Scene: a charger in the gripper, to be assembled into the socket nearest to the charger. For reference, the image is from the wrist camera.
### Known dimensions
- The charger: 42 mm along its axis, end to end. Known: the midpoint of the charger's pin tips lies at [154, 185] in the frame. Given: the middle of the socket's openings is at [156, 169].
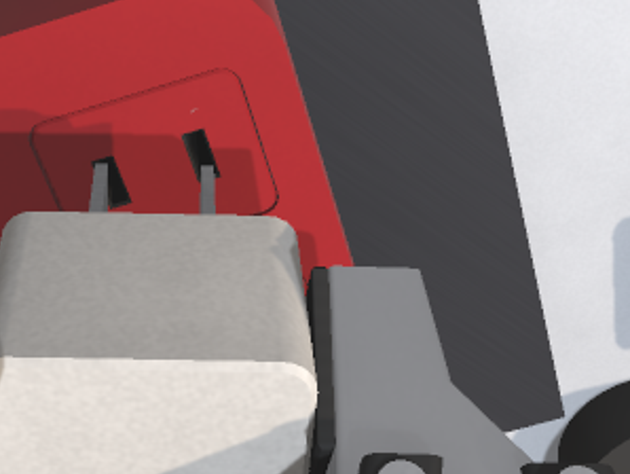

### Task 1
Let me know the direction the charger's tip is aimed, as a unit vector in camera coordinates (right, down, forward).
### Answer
[-0.01, -0.51, 0.86]
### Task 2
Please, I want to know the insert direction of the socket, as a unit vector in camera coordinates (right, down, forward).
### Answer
[-0.05, -0.49, 0.87]
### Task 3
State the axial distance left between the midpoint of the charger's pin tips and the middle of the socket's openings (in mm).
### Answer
14 mm
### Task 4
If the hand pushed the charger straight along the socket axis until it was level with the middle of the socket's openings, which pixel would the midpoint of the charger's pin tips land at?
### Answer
[152, 128]
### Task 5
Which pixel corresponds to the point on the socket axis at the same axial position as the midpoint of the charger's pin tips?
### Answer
[158, 228]
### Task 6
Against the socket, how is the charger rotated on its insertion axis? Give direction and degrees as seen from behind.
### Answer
Clockwise 19°
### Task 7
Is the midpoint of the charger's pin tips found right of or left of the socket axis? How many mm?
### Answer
0 mm
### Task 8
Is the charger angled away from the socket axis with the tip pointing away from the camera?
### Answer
No
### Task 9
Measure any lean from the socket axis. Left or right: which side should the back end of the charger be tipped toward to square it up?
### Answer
Right
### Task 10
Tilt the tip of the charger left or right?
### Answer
Left
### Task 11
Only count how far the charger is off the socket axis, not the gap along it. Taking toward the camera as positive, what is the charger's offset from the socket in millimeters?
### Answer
6 mm
